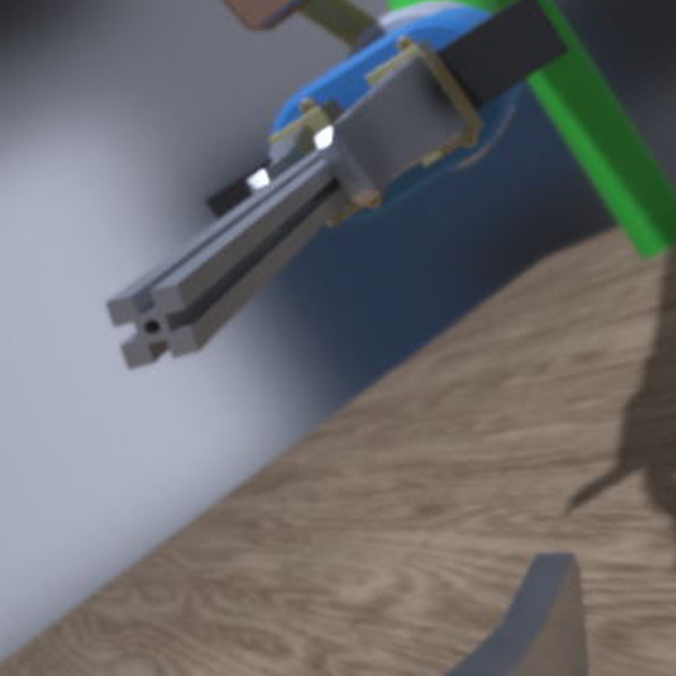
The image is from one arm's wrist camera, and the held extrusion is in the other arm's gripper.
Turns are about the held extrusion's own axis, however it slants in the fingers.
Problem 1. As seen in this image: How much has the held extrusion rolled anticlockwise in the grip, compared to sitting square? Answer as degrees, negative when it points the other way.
-18
